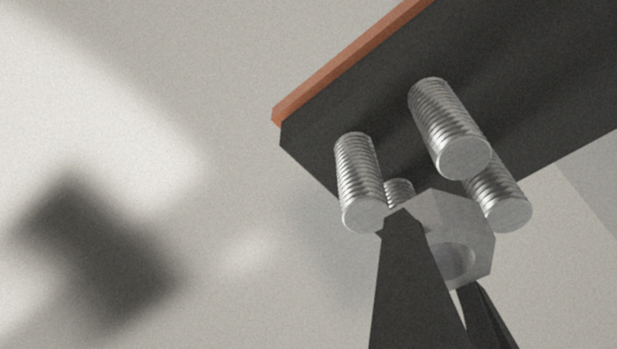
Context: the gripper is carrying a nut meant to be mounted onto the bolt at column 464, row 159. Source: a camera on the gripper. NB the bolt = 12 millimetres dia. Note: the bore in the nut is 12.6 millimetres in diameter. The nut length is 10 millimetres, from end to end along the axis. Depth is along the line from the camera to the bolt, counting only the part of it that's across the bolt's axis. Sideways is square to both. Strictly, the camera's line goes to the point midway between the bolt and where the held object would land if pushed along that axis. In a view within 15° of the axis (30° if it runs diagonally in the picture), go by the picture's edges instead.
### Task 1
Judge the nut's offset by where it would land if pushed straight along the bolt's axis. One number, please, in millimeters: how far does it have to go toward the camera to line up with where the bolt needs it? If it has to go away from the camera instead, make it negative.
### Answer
+7.2 mm

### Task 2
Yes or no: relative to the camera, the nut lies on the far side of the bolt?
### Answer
Yes

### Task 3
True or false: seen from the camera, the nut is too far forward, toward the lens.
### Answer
False

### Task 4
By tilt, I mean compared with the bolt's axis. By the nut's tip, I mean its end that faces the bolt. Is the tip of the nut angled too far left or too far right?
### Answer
Too far right

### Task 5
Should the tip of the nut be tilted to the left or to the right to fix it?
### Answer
The tip should be tilted to the left.

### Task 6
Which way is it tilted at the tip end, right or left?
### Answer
right

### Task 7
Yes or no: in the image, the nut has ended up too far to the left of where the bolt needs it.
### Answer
Yes

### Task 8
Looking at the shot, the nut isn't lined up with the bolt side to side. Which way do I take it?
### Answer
Right
